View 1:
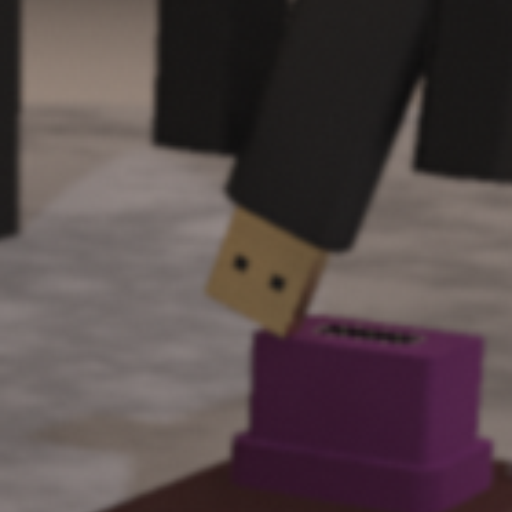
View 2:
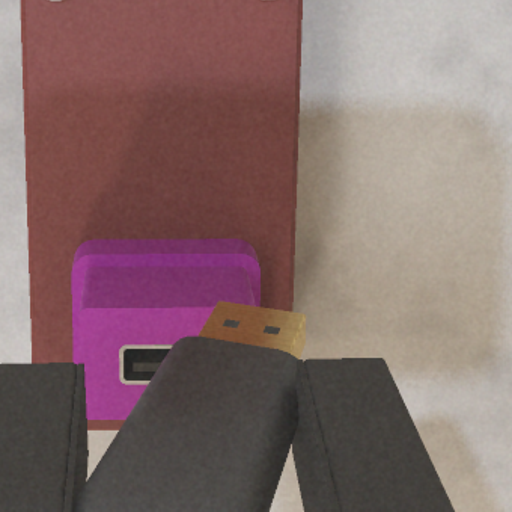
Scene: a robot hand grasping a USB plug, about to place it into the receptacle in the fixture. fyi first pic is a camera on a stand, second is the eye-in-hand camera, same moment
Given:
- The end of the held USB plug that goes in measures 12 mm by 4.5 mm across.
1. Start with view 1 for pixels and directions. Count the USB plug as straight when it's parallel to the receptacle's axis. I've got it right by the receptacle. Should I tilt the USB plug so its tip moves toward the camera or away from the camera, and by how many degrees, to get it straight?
Tip toward the camera, 8°
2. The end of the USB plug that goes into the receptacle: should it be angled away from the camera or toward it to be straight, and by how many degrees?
Toward the camera, 8°
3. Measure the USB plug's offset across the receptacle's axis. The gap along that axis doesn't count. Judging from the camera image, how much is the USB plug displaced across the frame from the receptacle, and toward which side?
14 mm toward the left
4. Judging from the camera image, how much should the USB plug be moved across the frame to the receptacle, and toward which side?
14 mm toward the right
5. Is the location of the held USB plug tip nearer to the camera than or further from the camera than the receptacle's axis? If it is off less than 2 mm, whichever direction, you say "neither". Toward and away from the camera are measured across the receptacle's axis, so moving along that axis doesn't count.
neither
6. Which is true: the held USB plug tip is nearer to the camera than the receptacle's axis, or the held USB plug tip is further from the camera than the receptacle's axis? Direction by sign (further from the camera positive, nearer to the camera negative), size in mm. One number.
-1
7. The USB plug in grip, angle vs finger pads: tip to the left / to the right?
Left
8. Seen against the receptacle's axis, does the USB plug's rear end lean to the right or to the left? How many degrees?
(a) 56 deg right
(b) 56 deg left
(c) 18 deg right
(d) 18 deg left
c
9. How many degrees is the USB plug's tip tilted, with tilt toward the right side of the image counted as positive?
-18°
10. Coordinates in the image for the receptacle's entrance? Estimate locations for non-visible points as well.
(368, 334)
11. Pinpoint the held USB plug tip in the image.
(251, 313)
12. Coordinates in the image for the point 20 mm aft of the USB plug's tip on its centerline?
(310, 160)
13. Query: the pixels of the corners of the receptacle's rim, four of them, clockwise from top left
(315, 331), (332, 325), (423, 337), (406, 343)
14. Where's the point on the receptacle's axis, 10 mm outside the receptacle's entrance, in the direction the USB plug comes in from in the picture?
(373, 251)
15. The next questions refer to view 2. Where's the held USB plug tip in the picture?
(261, 321)
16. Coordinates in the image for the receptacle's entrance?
(168, 364)
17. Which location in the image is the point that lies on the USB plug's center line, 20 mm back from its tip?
(221, 405)
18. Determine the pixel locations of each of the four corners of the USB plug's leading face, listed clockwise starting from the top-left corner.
(218, 299), (306, 313), (305, 344), (218, 330)
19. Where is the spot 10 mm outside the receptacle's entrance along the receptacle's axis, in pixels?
(170, 406)
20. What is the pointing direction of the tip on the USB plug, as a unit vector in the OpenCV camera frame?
[0.34, -0.21, 0.92]
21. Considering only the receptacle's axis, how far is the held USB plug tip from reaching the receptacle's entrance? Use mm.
2 mm
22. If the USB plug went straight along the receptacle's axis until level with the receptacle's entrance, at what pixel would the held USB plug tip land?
(259, 314)
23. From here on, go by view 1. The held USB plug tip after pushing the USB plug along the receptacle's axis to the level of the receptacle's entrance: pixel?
(250, 331)
